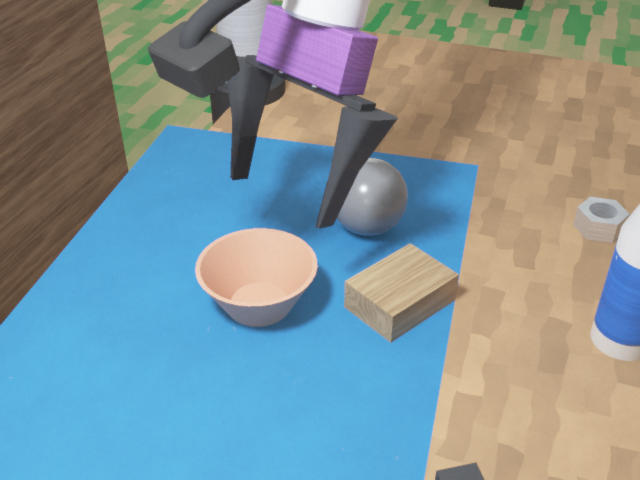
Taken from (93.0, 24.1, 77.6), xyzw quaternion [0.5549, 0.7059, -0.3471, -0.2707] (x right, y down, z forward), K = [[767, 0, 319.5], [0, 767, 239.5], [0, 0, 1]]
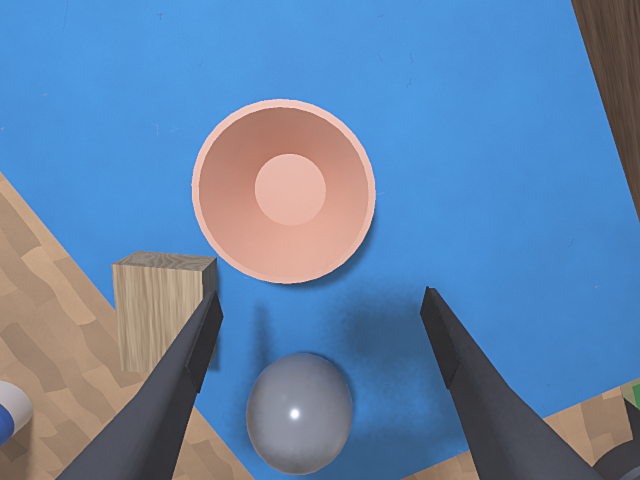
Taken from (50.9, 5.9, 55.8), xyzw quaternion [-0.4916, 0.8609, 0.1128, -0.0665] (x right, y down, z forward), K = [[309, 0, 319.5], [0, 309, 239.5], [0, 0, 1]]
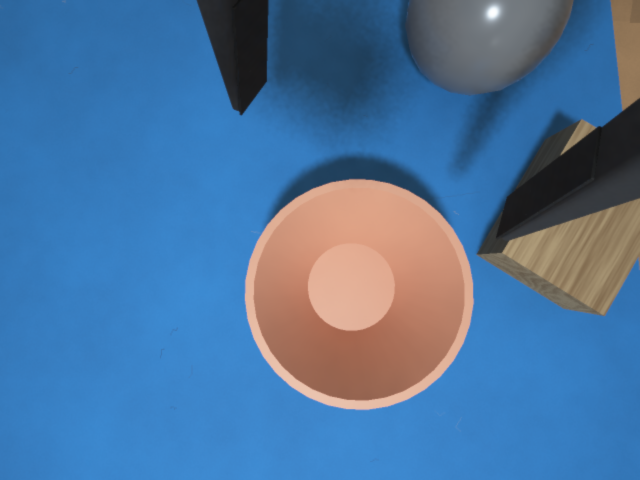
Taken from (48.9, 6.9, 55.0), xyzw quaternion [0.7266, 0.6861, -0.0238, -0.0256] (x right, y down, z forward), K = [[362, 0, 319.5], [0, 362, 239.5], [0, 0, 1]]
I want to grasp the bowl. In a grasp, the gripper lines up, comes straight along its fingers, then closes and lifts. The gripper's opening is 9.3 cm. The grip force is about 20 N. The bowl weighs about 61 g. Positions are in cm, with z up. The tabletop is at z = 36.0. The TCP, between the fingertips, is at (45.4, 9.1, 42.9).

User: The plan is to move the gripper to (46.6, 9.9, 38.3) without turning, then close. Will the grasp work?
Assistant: No

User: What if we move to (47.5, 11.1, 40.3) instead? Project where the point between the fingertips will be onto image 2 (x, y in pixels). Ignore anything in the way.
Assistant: (267, 266)

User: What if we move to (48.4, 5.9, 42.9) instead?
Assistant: (348, 209)
